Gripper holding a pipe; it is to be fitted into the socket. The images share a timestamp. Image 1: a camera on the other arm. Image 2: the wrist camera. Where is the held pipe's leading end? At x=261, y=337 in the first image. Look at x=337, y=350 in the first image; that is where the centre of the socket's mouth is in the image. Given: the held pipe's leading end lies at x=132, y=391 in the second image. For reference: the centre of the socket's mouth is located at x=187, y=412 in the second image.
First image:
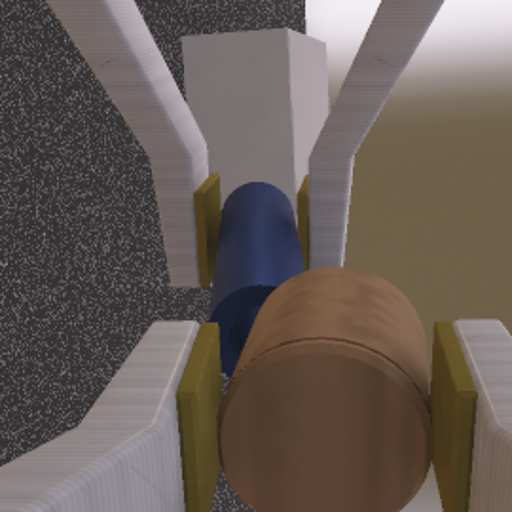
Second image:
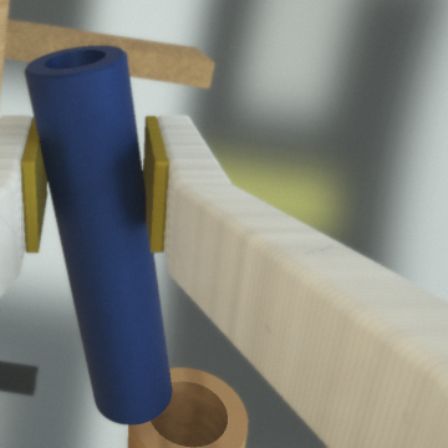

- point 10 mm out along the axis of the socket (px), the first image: x=342, y=321
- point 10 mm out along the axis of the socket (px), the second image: x=191, y=371
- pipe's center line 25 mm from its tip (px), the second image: x=113, y=280
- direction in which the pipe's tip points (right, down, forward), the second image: [0.15, 0.90, 0.41]
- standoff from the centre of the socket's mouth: 4.8 mm
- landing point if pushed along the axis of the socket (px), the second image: x=132, y=410
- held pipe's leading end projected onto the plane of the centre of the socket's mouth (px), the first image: x=256, y=351
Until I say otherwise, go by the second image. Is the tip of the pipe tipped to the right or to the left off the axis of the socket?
right
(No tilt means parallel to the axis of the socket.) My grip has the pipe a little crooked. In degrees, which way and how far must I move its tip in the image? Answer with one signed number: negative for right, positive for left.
9°
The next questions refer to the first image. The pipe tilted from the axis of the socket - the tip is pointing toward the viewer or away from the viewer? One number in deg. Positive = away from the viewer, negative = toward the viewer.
-2
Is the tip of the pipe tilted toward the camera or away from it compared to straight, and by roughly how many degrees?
Toward the camera, 2°
